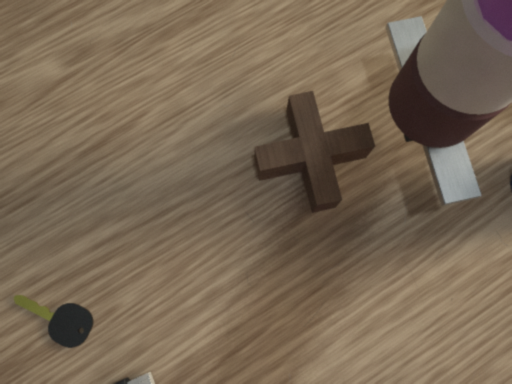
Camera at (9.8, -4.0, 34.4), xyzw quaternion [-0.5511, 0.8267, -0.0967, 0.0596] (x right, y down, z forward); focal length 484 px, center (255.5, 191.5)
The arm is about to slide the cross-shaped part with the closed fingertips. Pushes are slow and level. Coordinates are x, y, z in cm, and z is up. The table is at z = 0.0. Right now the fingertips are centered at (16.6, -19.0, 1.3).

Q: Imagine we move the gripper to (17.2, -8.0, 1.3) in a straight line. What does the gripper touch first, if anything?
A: The cross-shaped part
